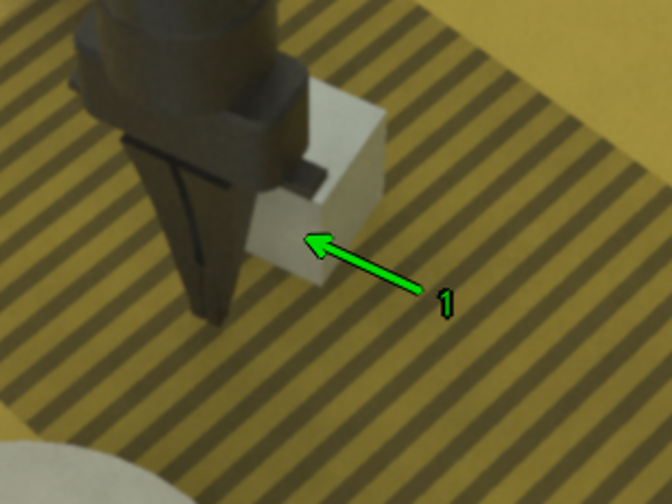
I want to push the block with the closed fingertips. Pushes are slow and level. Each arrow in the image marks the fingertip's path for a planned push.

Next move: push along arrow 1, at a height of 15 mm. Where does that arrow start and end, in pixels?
From (418, 290) to (309, 239)

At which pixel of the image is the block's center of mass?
(310, 179)

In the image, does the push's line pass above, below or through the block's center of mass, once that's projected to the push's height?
Below it

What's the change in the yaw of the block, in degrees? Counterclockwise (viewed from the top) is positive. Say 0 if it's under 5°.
-32
